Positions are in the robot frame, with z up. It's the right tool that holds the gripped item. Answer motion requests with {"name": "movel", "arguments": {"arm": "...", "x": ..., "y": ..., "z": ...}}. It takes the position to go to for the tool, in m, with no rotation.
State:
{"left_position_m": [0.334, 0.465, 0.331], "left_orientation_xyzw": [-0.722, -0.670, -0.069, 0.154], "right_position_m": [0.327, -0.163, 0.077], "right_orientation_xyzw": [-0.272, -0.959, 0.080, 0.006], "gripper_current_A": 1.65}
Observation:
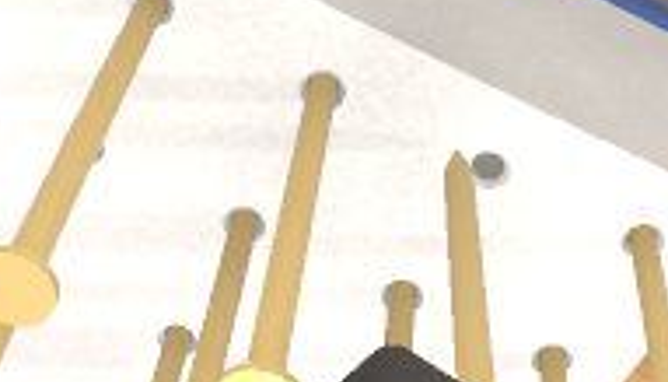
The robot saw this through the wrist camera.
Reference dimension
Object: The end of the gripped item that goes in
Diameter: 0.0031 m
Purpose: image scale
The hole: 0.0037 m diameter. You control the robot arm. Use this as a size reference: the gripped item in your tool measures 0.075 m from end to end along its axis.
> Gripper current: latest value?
1.65 A

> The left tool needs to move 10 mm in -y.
{"name": "movel", "arguments": {"arm": "left", "x": 0.334, "y": 0.455, "z": 0.331}}
